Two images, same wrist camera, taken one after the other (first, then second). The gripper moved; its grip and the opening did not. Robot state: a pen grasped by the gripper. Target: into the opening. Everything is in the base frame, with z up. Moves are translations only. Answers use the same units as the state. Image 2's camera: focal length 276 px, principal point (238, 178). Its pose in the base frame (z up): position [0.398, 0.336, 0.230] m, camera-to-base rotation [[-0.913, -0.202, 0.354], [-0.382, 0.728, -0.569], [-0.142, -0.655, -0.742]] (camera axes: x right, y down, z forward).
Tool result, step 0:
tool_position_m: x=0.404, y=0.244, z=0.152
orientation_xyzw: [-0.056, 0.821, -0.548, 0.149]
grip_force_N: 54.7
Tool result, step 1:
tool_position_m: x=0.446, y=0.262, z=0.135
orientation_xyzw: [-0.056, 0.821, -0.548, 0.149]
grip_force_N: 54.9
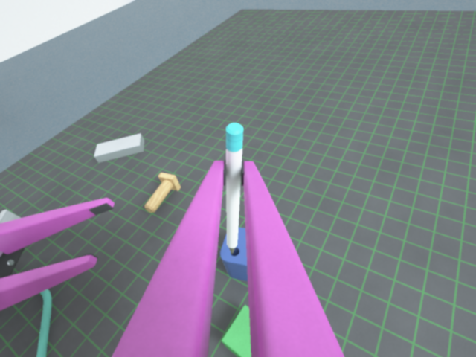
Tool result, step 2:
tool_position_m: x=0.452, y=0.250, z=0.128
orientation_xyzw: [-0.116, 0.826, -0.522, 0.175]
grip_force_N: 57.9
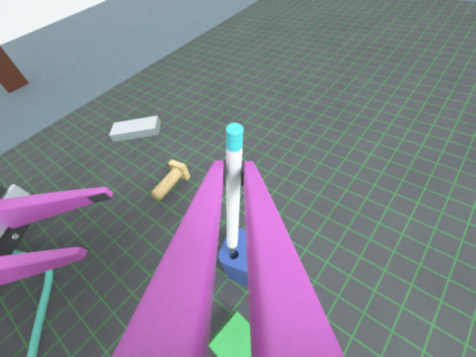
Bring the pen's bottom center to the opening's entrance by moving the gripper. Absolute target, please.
x=0.452, y=0.249, z=0.125
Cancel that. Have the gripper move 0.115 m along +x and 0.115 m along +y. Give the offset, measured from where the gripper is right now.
x=0.115, y=0.115, z=0.000
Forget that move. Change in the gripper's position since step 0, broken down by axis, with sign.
x=0.048, y=0.006, z=-0.024
